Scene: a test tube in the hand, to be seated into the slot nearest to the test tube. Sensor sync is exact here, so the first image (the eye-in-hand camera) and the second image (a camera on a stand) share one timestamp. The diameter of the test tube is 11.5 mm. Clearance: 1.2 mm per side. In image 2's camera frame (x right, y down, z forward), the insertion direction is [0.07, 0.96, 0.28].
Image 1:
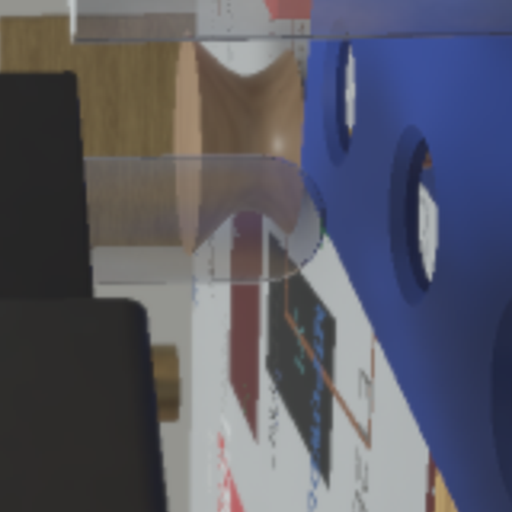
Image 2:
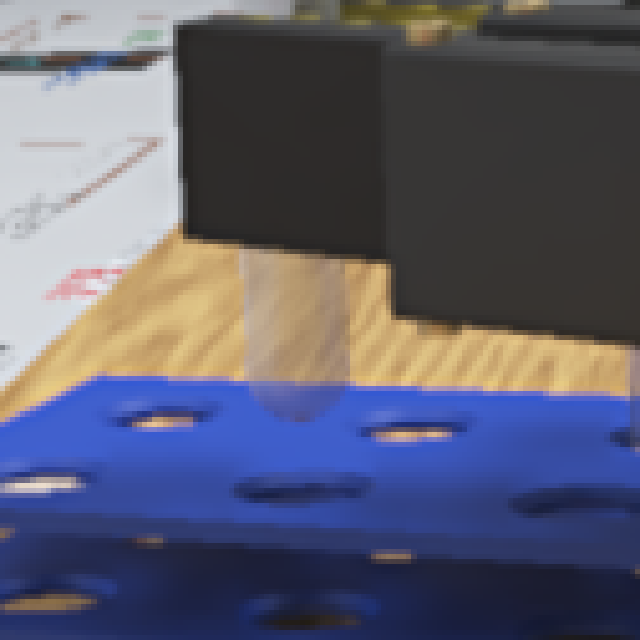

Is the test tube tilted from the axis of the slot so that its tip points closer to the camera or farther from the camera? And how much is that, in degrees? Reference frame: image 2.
closer, 0.2°
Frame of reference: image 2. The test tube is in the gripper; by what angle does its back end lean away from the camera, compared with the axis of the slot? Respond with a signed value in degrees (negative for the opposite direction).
0.2
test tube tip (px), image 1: [324, 217]
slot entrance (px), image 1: [411, 215]
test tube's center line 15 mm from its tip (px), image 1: [158, 220]
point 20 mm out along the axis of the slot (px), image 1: [190, 219]
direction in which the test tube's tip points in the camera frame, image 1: [1.00, -0.01, 0.01]
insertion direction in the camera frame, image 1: [1.00, -0.02, 0.01]
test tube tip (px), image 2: [299, 419]
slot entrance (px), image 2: [302, 487]
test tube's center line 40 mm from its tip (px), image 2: [286, 64]
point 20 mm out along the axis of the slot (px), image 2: [296, 313]
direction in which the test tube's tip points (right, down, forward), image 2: [0.07, 0.96, 0.28]
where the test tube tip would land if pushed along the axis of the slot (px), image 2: [302, 487]
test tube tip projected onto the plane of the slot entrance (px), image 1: [411, 216]
